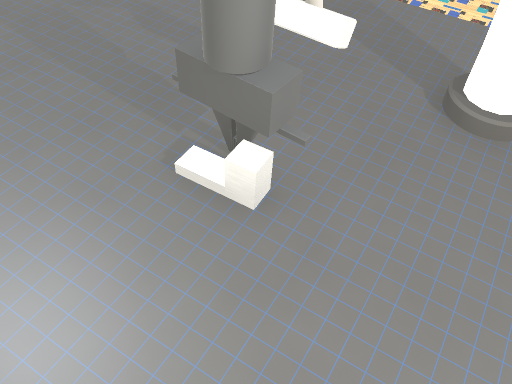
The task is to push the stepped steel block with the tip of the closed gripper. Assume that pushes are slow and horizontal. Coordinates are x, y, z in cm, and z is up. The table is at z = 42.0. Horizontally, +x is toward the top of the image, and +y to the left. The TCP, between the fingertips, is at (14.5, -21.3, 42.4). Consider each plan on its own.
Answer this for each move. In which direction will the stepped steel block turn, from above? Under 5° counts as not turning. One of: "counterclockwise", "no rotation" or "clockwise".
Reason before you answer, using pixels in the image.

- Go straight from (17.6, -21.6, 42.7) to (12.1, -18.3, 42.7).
Center of mass: (234, 173)
Path: (240, 128) to (199, 170)
Looking along the push, its line passes 3.1 cm right of the center of mass.
Pushing on the right turns it counterclockwise.
Answer: counterclockwise

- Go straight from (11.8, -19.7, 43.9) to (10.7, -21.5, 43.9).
Center of mass: (234, 173)
Path: (216, 162) to (238, 172)
The line of the push goes through the center of mass.
That leaves almost no lever to turn it.
Answer: no rotation

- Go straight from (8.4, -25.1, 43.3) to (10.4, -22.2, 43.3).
Center of mass: (234, 173)
Path: (283, 201) to (246, 181)
The line of the push goes through the center of mass.
That leaves almost no lever to turn it.
Answer: no rotation

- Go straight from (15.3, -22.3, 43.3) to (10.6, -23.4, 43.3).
Center of mass: (234, 173)
Path: (248, 140) to (261, 179)
Looking along the push, its line passes 2.0 cm left of the center of mass.
Pushing on the left turns it clockwise.
Answer: clockwise

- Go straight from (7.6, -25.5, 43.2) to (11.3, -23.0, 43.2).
Center of mass: (234, 173)
Path: (289, 209) to (257, 173)
Looking along the push, its line passes 1.7 cm right of the center of mass.
Pushing on the right turns it counterclockwise.
Answer: counterclockwise

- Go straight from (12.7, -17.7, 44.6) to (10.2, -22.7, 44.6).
Center of mass: (234, 173)
Path: (192, 146) to (253, 170)
The line of the push goes through the center of mass.
That leaves almost no lever to turn it.
Answer: no rotation
